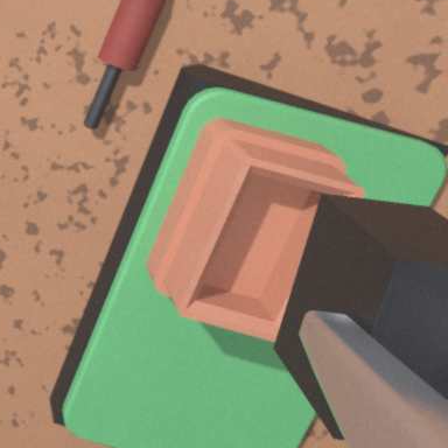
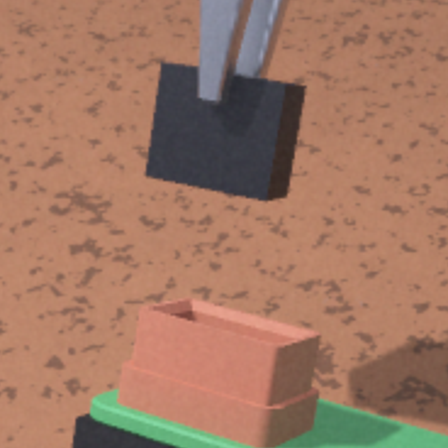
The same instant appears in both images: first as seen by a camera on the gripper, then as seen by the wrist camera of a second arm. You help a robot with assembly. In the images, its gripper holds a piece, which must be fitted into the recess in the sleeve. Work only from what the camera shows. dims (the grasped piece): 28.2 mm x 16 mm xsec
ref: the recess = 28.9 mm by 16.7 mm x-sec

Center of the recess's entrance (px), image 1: (267, 254)
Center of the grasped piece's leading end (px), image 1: (347, 280)
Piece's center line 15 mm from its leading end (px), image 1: (392, 326)
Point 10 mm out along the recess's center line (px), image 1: (286, 276)
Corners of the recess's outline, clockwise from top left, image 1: (256, 177), (342, 200), (278, 327), (198, 305)
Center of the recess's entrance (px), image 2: (231, 320)
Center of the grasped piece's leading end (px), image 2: (216, 187)
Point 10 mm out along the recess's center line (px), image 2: (238, 277)
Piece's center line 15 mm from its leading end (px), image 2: (227, 118)
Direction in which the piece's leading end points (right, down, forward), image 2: [-0.16, 0.95, 0.25]
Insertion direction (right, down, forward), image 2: [-0.16, 0.95, 0.25]
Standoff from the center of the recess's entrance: 28.4 mm
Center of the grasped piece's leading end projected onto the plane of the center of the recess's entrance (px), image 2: (197, 311)
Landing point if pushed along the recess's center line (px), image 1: (284, 214)
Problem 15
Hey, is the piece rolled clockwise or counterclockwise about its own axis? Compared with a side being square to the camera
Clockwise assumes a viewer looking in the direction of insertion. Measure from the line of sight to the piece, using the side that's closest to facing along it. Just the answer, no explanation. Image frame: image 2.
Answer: Clockwise
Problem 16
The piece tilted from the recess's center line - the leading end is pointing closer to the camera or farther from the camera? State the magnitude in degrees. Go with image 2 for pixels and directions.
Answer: 0°
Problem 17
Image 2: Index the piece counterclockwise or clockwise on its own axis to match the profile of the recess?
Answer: Clockwise
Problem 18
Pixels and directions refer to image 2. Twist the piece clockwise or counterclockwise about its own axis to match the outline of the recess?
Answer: Clockwise
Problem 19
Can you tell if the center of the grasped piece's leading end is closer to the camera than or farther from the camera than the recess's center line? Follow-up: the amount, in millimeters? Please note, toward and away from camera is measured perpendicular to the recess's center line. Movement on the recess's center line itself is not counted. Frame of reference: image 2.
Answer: 3.4 mm farther
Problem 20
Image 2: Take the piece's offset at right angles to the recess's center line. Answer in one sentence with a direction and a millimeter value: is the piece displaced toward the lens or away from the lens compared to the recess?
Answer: It is displaced 3.4 mm away from the lens.
